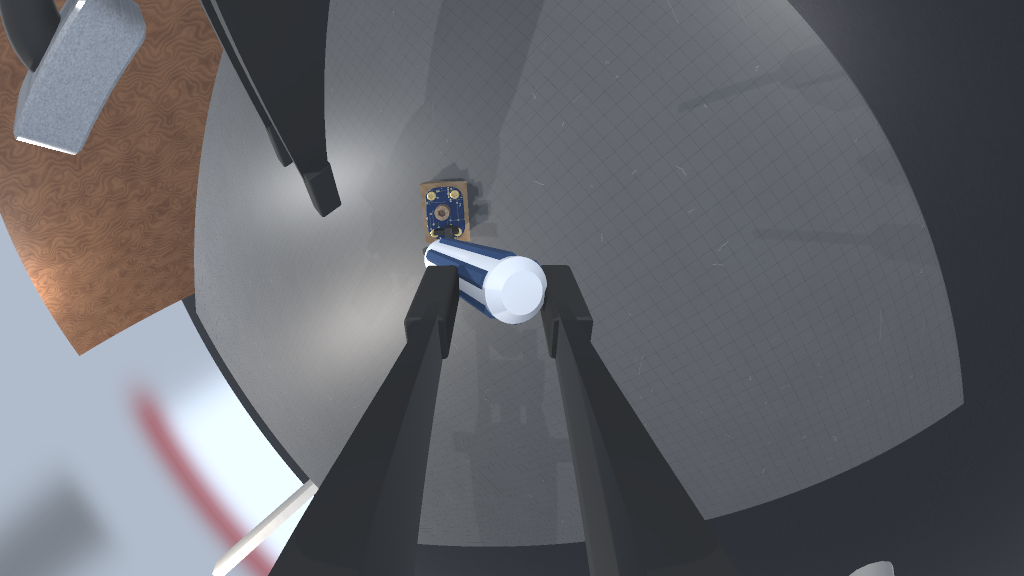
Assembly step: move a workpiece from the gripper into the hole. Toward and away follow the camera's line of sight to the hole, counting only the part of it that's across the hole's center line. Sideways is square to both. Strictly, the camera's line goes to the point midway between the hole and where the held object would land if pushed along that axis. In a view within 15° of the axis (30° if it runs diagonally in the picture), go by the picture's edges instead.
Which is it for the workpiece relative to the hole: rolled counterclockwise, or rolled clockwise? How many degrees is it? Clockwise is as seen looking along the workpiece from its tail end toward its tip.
Unclear from this view: probably between 31° clockwise and 3° counterclockwise. A closer look or another angle would help.

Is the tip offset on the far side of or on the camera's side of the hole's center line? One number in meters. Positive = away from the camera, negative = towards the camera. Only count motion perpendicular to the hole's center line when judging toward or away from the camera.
0.001

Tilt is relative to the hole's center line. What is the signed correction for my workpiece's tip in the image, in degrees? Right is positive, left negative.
12°

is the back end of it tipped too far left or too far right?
right

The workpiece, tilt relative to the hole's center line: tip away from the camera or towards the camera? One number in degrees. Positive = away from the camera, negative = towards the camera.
23

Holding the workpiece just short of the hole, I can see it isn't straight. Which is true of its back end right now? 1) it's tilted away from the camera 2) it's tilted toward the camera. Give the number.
2

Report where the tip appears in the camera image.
[426, 251]

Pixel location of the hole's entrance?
[441, 213]

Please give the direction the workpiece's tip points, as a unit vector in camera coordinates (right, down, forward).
[-0.41, -0.18, 0.89]

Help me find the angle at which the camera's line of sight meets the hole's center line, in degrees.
16°

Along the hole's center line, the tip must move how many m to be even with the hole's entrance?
Unclear at this size: roughly 0.069 to 0.096 m. A closer look would settle it.

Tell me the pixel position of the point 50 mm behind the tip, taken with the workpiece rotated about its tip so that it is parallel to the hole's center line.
[404, 292]

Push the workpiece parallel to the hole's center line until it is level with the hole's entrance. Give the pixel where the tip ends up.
[445, 217]

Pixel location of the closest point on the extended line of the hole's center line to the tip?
[421, 245]
